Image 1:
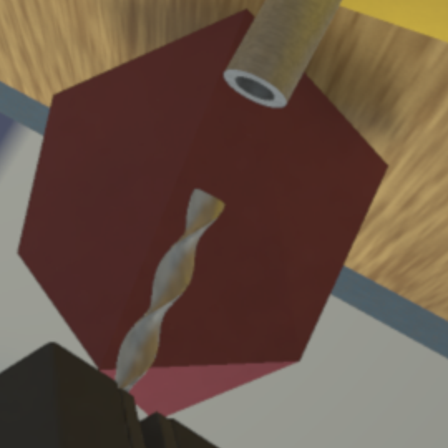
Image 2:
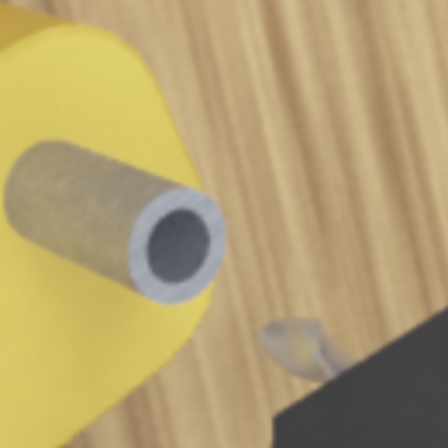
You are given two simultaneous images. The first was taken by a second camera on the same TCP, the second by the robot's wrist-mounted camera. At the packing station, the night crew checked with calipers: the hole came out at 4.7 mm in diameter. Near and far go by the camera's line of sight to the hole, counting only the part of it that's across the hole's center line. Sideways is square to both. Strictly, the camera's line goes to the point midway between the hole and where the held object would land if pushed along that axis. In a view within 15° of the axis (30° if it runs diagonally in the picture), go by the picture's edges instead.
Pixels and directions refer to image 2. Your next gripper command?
Tilt the held bit's rear end 3° toward the top of the picture and 2° to the far side, pivoting on its leading end. Shift the held bit 2 mm toward the top of the picture. Then slide it straight in.
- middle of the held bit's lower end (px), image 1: (209, 196)
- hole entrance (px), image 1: (254, 88)
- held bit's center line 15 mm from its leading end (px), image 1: (149, 326)
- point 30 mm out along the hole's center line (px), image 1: (122, 326)
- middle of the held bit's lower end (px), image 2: (281, 331)
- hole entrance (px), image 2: (178, 246)
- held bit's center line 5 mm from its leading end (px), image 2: (325, 357)
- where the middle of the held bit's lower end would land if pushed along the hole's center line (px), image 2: (164, 278)
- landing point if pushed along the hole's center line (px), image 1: (268, 89)
